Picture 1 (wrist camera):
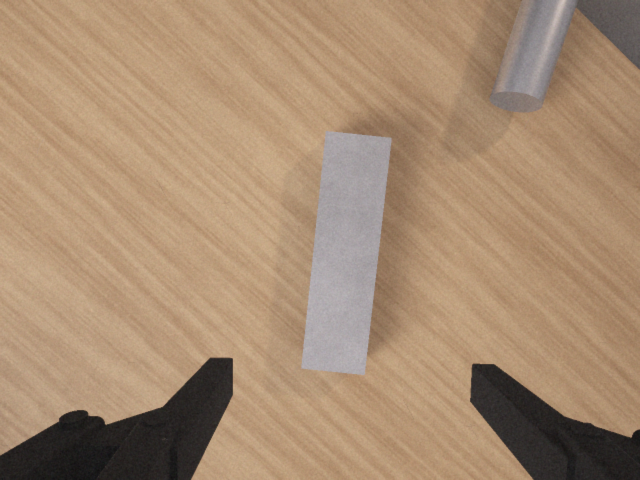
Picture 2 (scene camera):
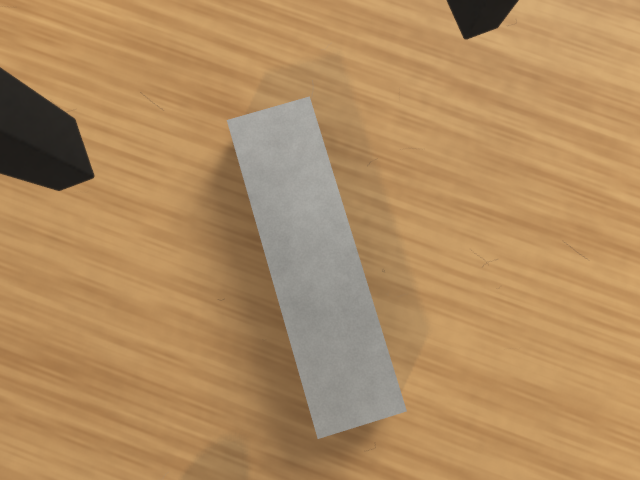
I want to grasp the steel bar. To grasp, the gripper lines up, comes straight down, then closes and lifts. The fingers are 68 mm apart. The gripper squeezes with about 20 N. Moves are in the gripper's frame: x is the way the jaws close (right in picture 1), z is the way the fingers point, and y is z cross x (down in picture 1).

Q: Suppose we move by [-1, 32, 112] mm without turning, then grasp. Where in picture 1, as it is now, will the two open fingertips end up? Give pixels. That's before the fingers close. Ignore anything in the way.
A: [274, 349] and [391, 352]

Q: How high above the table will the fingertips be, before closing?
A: 4 mm

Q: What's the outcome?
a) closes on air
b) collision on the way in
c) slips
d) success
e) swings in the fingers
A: e
